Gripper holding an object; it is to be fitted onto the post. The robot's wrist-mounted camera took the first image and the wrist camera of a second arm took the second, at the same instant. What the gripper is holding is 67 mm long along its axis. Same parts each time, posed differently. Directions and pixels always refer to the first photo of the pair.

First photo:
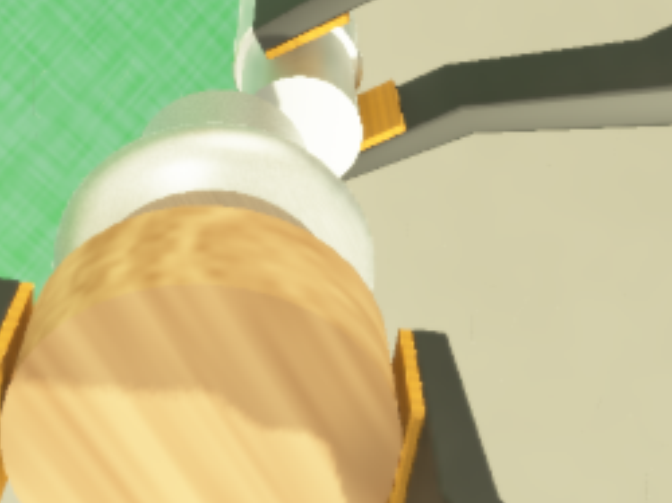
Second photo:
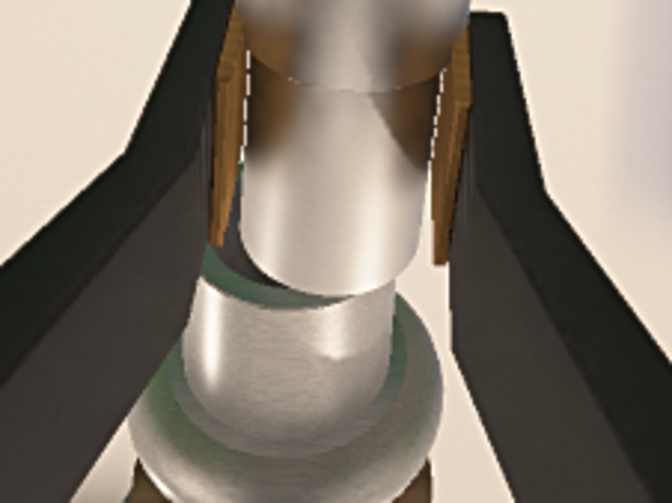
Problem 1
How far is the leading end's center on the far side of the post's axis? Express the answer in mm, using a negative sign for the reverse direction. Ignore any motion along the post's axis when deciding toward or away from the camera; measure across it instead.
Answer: 1
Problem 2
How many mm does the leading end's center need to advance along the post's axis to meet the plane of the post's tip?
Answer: 12 mm

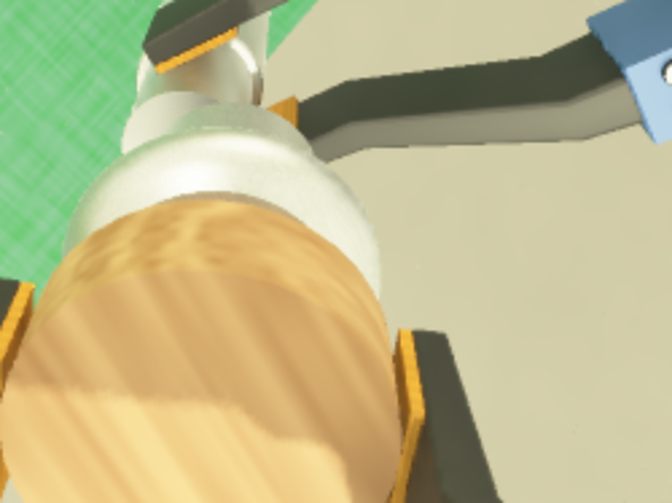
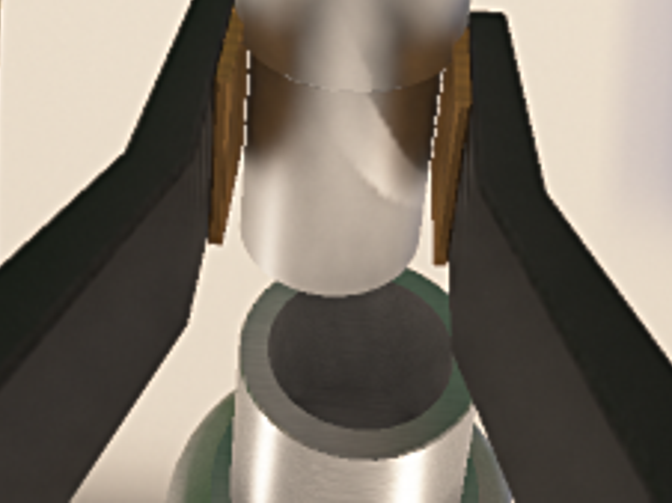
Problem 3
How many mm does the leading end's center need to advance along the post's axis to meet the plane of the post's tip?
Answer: 11 mm

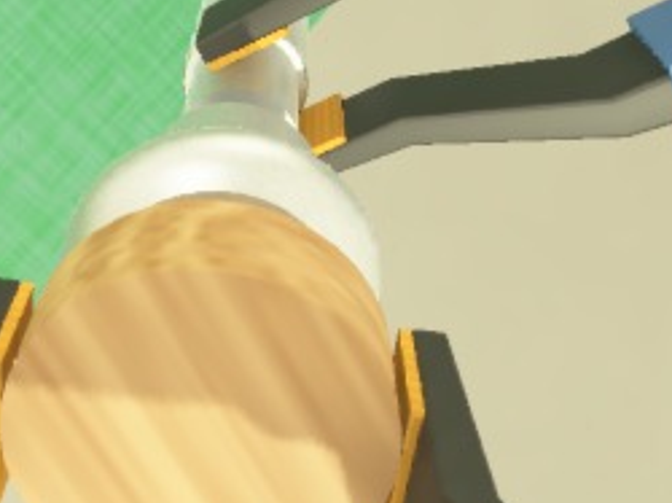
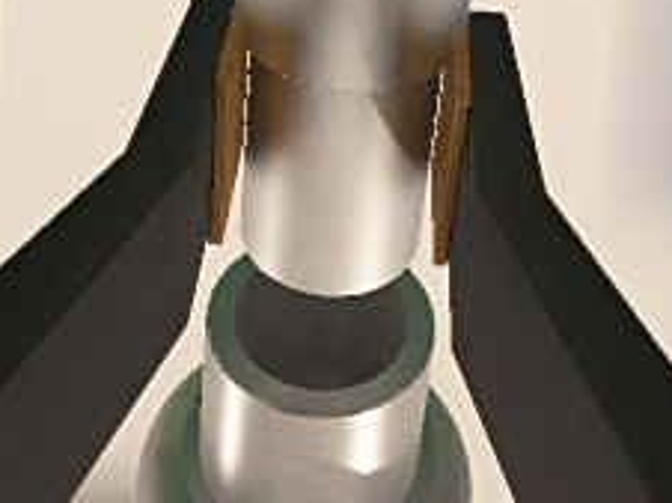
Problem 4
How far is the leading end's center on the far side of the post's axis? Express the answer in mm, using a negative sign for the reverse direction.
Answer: 0
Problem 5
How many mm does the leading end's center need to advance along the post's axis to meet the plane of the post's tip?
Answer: 15 mm

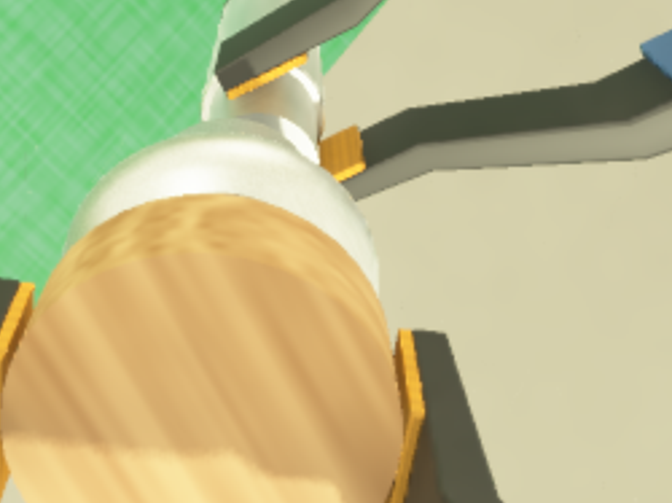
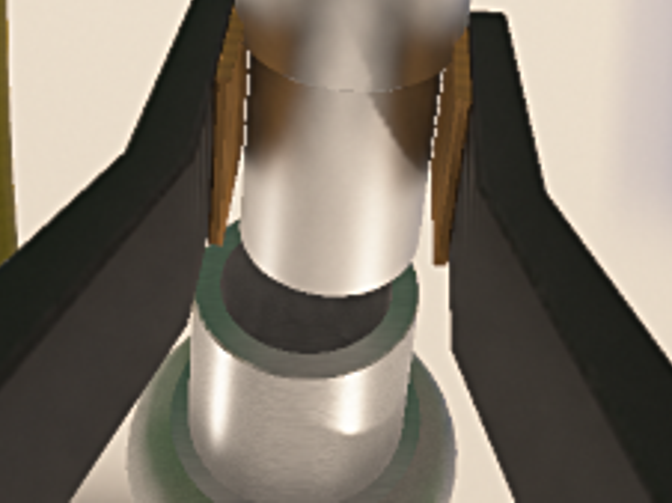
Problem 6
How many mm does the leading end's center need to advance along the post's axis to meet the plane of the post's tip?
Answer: 14 mm
